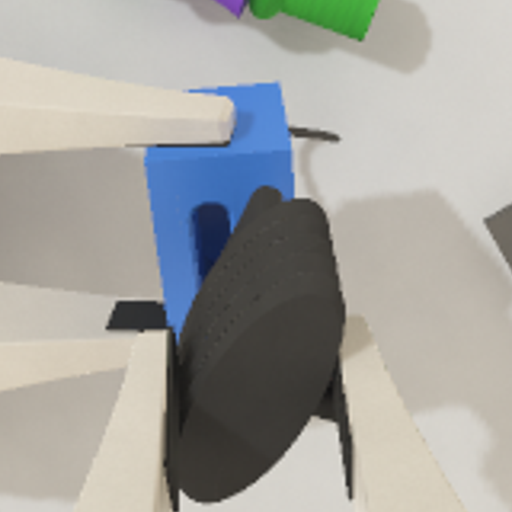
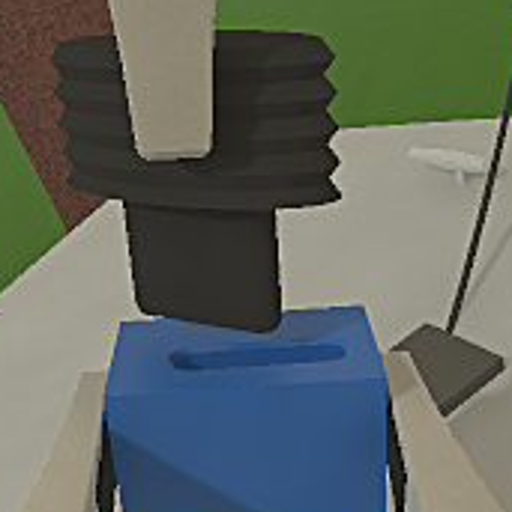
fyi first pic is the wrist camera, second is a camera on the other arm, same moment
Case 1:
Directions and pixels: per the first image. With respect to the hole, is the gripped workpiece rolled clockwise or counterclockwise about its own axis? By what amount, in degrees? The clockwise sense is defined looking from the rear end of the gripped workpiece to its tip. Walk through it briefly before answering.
Across its tip, its midline runs from (229, 237) to (256, 246)
Matched to the hole, that would run from (228, 243) to (258, 240)
So it's rolled about 28° clockwise
Answer: Clockwise, 28°

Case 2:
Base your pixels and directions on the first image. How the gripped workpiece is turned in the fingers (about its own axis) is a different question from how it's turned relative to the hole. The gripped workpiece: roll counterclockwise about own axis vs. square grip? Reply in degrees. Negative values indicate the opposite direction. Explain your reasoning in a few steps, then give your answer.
Across its tip, its midline runs from (229, 237) to (256, 246)
Square in the fingers, that would run from (228, 243) to (258, 240)
So it's rolled about 28° clockwise
Answer: -28

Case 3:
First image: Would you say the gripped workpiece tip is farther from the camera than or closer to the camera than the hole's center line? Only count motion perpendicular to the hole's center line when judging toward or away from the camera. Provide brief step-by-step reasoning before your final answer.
The first image: tip at (243, 242), hole at (216, 266)
The second image: tip at (207, 316), hole at (259, 353)
Let g be the gap along the axis, d the offset away from the first image's camera, and s the offset to the right in the first image
s ≈ 6.1 mm
In the first image it looks -4.9 mm out along the axis: 0.56 g + 0.83 d - 0.02 s = -4.9
In the second image it looks 7.4 mm out along the axis: 0.89 g - 0.01 d + 0.46 s = 7.4
Solving: g = 5.1 mm, d = -9.2 mm
Answer: Closer

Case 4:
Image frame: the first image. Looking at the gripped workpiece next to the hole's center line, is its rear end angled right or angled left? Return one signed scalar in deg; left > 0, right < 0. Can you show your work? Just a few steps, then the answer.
Tip at (243, 242)
50 mm back along its center line: (253, 403)
If it were straight, that would be at (257, 404)
The difference has a component of 3.5 px left
At about 5.99 px/mm, that's 3.5 / 5.99 = 0.6 mm
Its rear end leans asin(0.6 / 50) = 1° that way, so its tip points right
Answer: 1
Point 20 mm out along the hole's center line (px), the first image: (218, 323)
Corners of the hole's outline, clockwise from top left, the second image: (175, 349), (342, 337), (347, 357), (173, 369)
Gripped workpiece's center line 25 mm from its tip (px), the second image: (195, 187)
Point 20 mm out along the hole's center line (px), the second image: (252, 249)
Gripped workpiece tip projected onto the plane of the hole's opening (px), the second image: (209, 341)
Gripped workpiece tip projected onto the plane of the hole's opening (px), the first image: (242, 229)

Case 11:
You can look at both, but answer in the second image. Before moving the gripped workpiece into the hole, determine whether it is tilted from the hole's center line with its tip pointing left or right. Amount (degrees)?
0°
